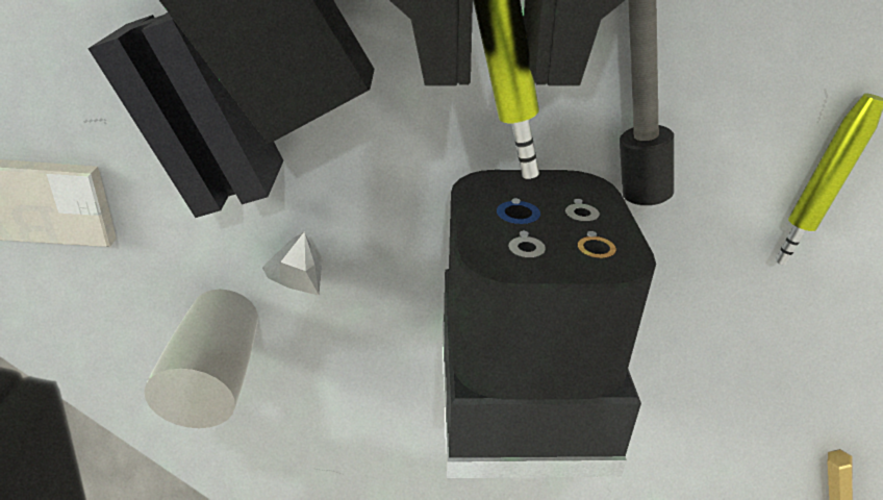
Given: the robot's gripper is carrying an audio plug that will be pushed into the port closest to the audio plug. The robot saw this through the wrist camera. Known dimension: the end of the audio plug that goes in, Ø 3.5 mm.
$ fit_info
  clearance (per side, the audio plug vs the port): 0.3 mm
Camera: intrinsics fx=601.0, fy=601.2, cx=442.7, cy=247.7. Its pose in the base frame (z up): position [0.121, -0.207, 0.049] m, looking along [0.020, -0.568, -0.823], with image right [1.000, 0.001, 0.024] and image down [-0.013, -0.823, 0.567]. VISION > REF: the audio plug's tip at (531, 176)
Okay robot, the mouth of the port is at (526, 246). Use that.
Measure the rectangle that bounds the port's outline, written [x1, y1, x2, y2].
[517, 241, 536, 252]

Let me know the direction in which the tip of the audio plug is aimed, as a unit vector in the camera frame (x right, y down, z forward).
[0.25, 0.79, 0.56]

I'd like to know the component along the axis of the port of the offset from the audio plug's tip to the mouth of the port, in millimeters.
17.5 mm

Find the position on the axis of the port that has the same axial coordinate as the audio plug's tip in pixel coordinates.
(535, 176)

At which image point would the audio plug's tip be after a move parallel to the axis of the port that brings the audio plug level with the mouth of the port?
(523, 246)

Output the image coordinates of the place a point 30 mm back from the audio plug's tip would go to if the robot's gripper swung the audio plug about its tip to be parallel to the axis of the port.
(548, 24)

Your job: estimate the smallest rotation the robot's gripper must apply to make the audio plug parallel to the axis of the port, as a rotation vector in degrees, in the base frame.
[-1, 0, -16]

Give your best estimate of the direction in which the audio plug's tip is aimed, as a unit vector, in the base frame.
[0.25, -0.97, -0.01]

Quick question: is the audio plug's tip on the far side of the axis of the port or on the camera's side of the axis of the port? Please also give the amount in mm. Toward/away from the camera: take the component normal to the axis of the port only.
camera's side, 0.2 mm

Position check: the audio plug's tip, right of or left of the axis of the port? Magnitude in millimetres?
left, 0.8 mm

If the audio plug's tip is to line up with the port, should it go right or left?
right

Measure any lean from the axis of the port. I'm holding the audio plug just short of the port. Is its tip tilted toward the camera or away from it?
Away from the camera.

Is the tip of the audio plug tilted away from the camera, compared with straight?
Yes

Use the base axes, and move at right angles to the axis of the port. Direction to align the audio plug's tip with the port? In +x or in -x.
+x

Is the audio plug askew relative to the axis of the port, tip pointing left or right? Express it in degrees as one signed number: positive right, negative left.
15

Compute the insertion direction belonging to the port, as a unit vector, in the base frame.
[-0.02, -1.00, 0.00]
